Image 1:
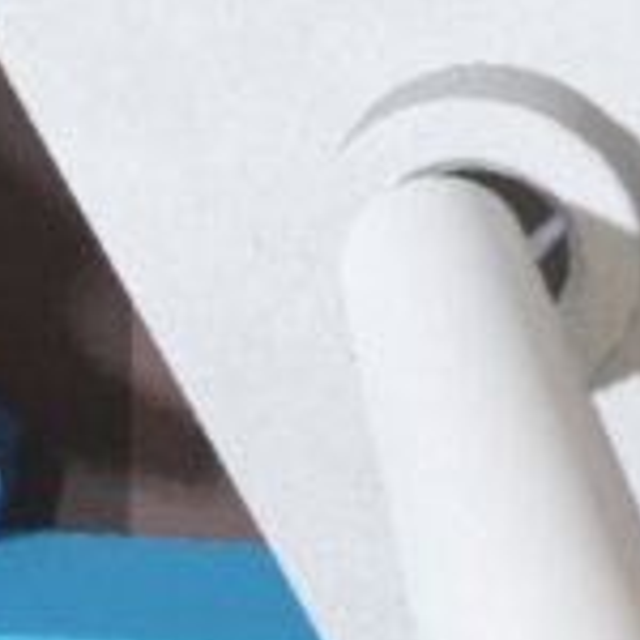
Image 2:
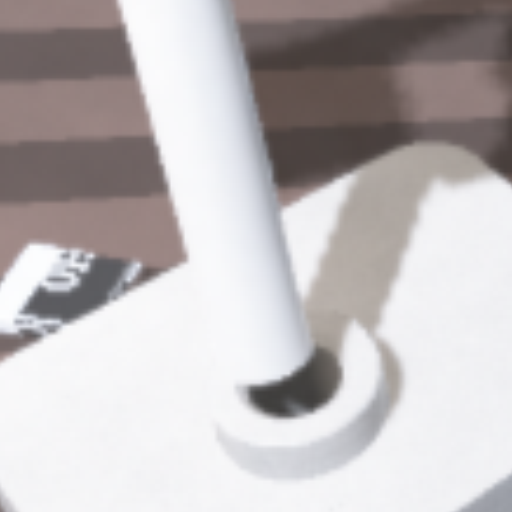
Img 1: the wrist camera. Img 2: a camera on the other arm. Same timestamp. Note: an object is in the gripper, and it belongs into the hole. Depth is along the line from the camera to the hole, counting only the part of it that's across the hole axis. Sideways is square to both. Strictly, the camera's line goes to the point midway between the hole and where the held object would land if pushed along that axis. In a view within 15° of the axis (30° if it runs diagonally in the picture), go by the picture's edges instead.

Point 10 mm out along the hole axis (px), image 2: (280, 322)
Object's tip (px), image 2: (267, 362)
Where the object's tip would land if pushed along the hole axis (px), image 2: (274, 388)
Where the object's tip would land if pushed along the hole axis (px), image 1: (447, 224)
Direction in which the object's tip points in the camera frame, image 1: [-0.24, -0.31, 0.92]
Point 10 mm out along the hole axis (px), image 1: (449, 329)
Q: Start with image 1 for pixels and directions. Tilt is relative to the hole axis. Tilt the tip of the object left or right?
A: Right
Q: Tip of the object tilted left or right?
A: Left
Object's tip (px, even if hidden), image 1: (433, 258)
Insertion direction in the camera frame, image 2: [0.01, 0.74, 0.67]
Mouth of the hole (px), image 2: (293, 373)
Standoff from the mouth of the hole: 5.3 mm
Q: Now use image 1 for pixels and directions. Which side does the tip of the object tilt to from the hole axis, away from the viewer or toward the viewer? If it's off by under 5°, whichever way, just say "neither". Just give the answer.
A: Away
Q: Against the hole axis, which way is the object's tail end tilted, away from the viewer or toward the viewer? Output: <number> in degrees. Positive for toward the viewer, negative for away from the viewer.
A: 7
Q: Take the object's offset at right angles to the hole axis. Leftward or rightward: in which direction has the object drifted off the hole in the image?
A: Leftward
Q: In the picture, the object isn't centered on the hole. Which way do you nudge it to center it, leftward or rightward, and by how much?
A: Rightward, 2.6 mm
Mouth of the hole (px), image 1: (474, 262)
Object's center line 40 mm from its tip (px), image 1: (541, 600)
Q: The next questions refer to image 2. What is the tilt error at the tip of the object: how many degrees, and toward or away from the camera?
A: 17° toward the camera
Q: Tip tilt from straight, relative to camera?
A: 17° toward the camera.
